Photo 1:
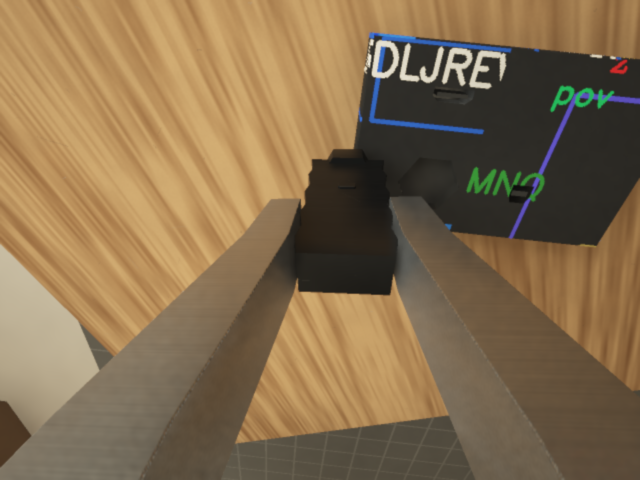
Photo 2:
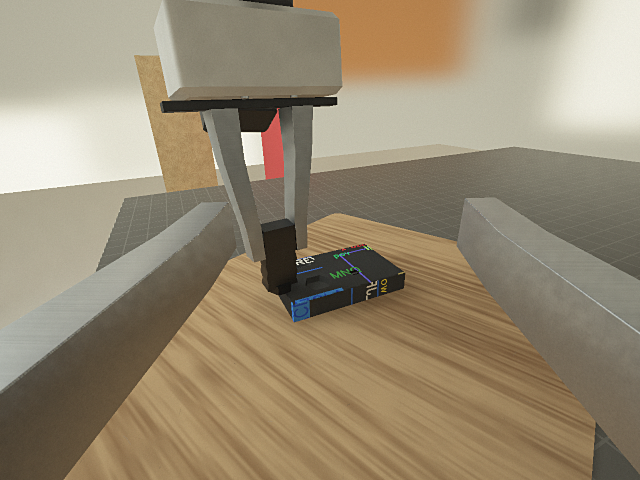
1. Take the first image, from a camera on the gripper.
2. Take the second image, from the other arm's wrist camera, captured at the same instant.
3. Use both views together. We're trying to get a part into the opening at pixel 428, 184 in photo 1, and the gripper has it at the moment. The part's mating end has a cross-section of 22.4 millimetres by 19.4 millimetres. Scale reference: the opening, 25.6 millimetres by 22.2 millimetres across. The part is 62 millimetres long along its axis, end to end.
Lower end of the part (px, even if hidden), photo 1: (347, 170)
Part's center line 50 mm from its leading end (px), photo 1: (345, 247)
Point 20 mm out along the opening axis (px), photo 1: (439, 206)
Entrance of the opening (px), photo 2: (317, 282)
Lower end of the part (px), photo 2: (280, 288)
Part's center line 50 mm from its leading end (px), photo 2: (276, 238)
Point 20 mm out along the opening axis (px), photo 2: (317, 262)
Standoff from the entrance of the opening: 2.2 mm
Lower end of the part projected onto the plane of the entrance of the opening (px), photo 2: (280, 290)
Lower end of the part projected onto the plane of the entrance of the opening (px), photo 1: (347, 168)
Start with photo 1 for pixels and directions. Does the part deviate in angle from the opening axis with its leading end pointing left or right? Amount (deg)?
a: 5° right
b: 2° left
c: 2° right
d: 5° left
c
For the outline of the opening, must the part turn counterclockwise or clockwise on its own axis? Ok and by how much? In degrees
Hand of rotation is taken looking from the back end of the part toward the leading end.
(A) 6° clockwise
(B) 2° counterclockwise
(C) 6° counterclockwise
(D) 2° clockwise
A
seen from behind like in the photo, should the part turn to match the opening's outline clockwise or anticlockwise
clockwise
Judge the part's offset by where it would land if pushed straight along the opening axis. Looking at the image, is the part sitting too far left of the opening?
Yes
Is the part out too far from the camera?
No
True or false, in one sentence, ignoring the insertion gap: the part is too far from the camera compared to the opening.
False, it is not too far from the camera.
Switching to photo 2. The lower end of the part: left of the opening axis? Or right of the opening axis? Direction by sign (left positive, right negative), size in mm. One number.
33.8
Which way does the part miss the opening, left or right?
left
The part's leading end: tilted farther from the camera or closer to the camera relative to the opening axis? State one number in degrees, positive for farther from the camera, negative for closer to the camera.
5
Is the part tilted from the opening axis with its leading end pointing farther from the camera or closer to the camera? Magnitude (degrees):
Farther, 5°
